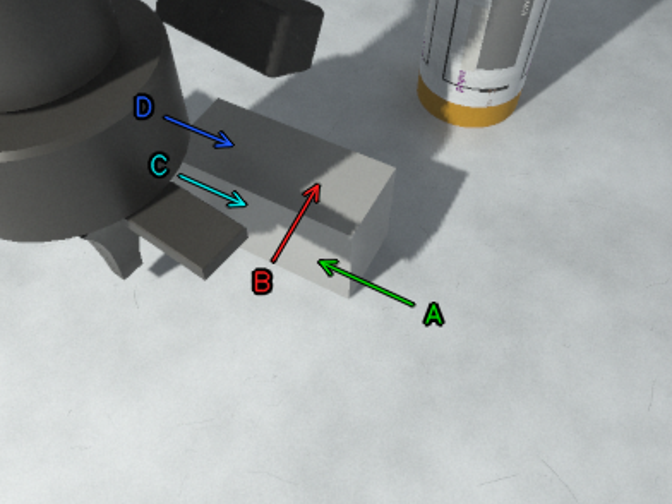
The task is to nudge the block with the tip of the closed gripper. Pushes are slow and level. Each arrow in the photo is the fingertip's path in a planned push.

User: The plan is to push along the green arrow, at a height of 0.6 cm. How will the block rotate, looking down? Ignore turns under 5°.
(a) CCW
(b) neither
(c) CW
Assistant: c
